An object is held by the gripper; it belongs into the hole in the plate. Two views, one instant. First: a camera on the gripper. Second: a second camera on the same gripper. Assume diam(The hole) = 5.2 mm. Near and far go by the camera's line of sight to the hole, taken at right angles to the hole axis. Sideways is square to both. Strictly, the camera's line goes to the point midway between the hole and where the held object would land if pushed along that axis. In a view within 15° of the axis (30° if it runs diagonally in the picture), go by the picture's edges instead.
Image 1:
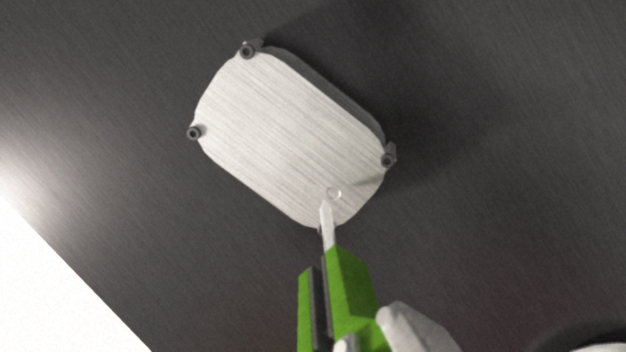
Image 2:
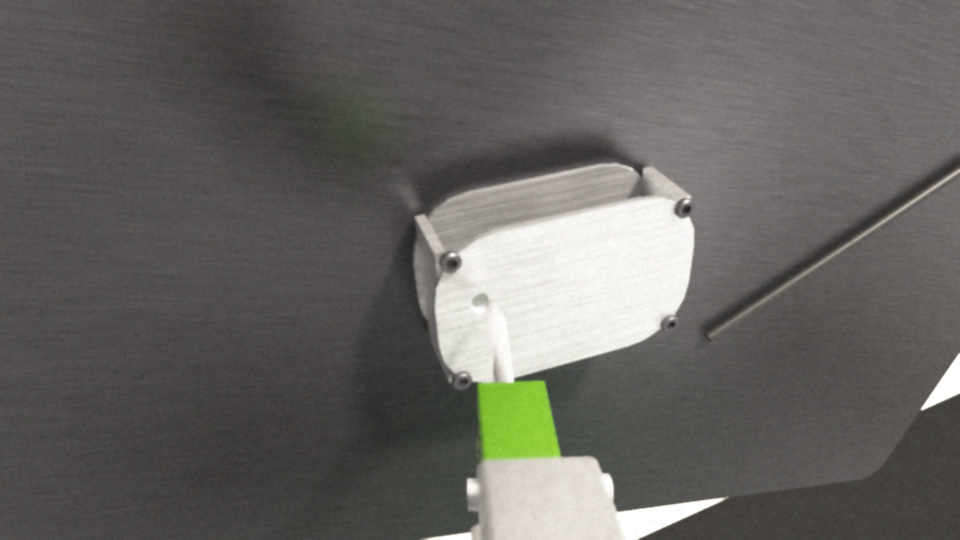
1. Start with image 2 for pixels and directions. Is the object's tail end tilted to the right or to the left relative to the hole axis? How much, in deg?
left, 14°
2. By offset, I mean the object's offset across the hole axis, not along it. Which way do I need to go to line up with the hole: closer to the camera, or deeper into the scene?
Deeper into the scene.
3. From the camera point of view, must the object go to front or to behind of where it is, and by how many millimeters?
To behind, 1.5 mm
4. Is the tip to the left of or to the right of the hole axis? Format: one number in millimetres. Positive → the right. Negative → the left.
2.8
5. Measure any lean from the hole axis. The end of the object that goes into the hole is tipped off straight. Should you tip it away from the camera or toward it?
toward
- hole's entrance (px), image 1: [333, 193]
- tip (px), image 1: [324, 200]
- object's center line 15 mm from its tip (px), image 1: [327, 222]
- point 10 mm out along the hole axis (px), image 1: [330, 203]
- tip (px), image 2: [494, 306]
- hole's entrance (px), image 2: [481, 302]
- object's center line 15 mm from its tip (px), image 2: [498, 339]
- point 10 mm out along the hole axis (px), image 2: [492, 323]
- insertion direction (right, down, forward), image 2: [-0.32, -0.52, 0.79]
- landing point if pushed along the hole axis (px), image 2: [487, 294]
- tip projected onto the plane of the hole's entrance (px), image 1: [326, 194]
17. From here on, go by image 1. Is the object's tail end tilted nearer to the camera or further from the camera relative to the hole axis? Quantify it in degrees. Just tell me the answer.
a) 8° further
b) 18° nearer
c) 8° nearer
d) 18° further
a
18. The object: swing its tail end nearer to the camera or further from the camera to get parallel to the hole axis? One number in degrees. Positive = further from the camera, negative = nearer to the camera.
-8
